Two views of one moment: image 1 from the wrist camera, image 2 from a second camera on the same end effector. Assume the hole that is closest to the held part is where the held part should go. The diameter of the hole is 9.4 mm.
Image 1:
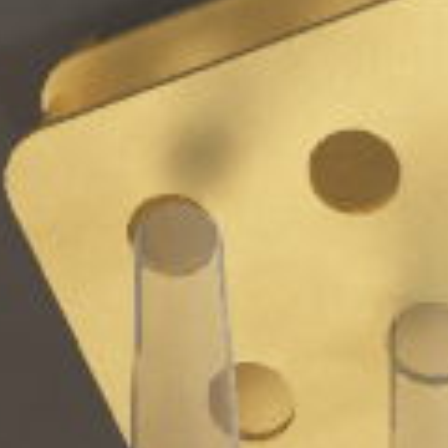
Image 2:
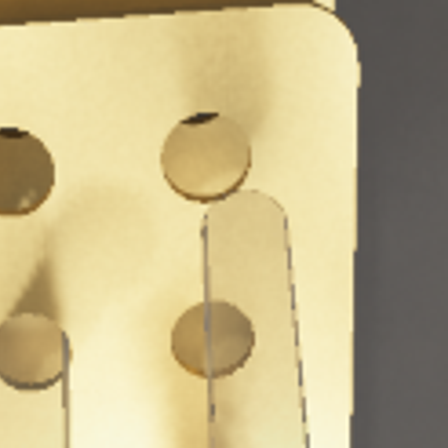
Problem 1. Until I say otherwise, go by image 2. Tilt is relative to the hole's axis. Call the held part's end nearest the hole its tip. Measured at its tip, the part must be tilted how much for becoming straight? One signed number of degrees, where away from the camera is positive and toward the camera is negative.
+7°

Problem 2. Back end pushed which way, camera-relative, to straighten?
Toward the camera.

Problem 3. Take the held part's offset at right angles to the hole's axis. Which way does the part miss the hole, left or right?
right

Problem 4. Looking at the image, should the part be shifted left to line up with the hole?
Yes

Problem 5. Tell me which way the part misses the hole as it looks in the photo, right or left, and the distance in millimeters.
Right, 2.6 millimeters

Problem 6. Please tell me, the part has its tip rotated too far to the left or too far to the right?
Too far to the right.

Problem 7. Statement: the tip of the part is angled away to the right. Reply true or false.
true

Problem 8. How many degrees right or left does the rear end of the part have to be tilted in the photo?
4° right.

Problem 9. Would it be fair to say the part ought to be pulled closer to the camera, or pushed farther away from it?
pulled
